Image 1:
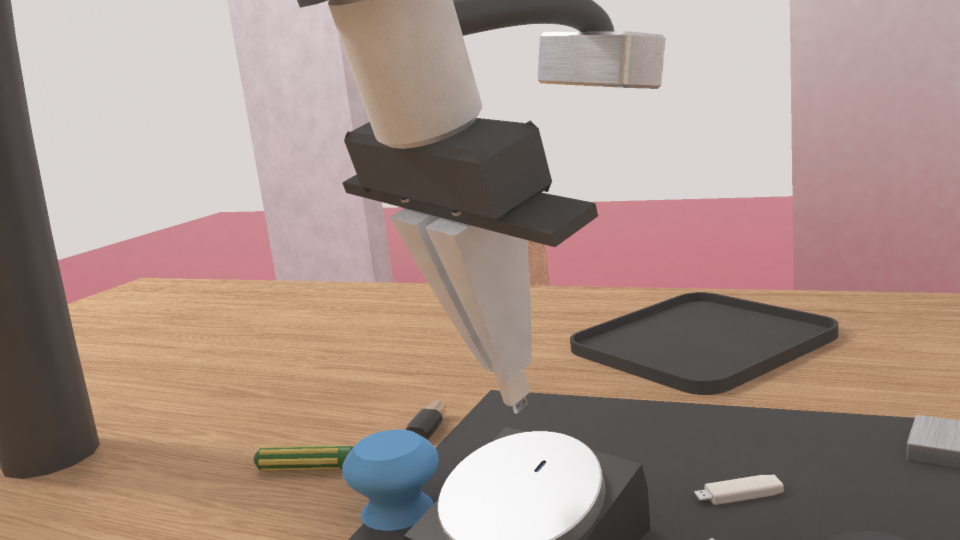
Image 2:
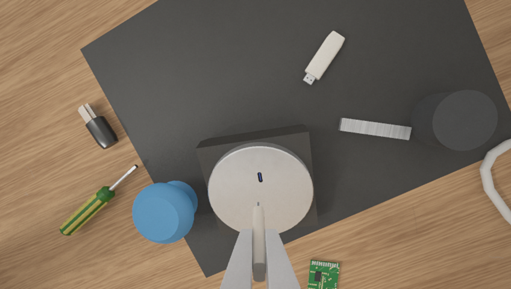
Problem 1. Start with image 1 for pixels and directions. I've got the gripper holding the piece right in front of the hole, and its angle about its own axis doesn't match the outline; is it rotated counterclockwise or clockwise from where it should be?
It's rotated 10° clockwise from where it should be.
